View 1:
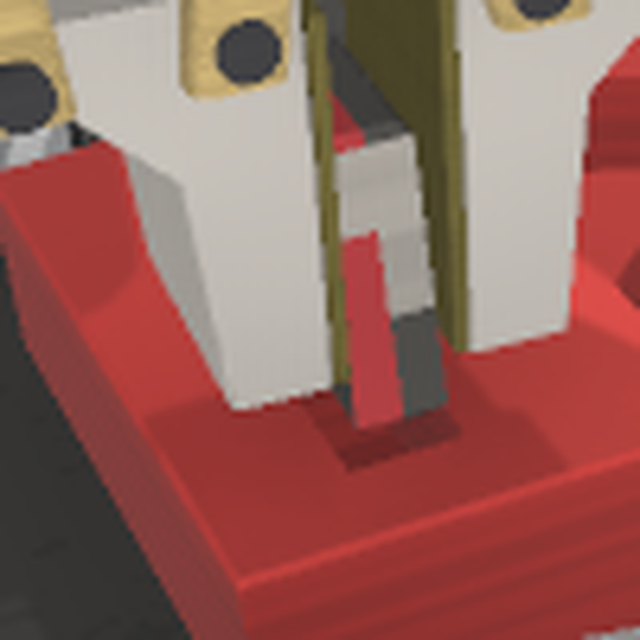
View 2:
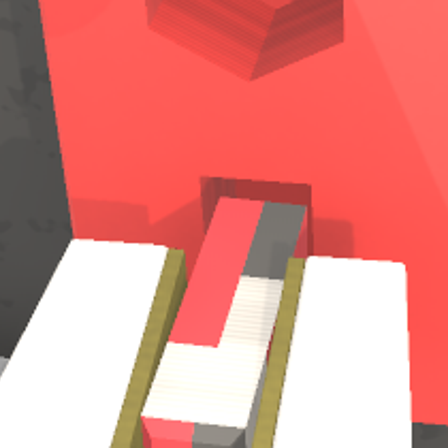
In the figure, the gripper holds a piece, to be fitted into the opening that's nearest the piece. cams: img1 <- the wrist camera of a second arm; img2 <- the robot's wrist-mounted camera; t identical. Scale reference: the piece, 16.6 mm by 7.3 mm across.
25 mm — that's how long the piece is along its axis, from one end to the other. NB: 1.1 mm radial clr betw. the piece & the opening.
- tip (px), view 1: [368, 372]
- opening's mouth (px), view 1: [363, 392]
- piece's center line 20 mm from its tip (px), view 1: [335, 145]
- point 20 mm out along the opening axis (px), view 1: [329, 167]
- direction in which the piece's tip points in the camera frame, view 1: [0.09, 0.77, 0.63]
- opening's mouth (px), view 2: [260, 265]
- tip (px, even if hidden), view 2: [267, 269]
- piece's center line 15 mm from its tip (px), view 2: [226, 405]
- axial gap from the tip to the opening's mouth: 1 mm
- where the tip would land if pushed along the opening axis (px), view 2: [269, 260]
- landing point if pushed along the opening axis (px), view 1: [370, 385]
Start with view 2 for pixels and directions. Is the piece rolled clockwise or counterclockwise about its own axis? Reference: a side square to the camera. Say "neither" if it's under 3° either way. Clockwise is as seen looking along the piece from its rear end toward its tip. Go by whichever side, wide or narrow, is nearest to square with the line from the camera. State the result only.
counterclockwise
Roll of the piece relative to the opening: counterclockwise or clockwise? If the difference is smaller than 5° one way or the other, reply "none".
none
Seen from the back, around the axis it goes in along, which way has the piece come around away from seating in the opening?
Clockwise
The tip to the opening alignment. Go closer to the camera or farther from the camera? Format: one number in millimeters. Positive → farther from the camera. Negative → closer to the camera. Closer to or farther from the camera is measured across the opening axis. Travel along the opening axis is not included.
1
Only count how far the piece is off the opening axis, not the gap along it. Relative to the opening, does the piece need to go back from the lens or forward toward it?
Back from the lens, 1 mm.
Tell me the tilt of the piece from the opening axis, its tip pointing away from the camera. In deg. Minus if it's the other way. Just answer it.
0
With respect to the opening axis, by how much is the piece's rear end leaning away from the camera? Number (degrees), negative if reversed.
0
